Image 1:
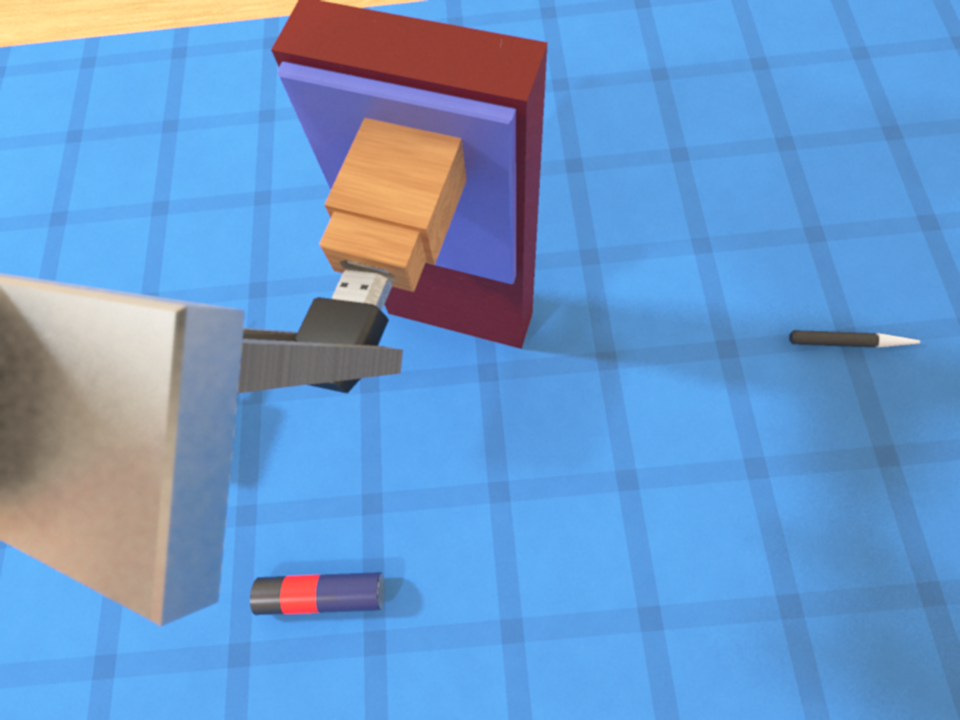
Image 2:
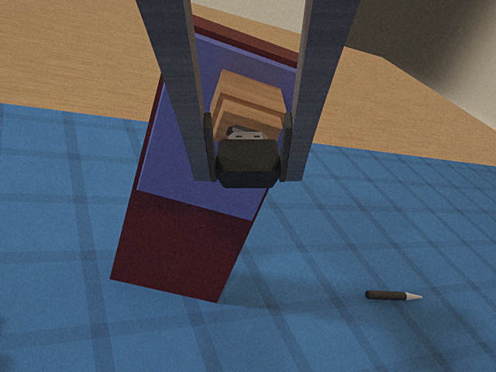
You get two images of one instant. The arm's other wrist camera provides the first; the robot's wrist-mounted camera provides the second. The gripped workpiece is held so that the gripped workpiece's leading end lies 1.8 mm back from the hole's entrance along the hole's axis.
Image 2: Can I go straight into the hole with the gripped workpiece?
Not yet. Roll the gripped workpiece 20° clockwise, as seen from its rear end. Then slide it straight in.
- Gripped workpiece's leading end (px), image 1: (365, 276)
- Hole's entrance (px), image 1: (367, 269)
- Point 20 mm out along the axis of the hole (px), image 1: (337, 341)
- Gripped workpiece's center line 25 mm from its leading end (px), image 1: (324, 366)
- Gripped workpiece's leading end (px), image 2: (247, 137)
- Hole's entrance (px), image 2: (247, 134)
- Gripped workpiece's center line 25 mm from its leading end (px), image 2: (247, 172)
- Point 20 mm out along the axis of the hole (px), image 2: (248, 162)
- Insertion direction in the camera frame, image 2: [-0.02, -0.54, 0.84]
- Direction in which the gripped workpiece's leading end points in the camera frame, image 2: [0.00, -0.53, 0.85]
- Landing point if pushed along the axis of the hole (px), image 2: (247, 135)
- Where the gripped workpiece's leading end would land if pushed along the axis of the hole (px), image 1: (368, 270)
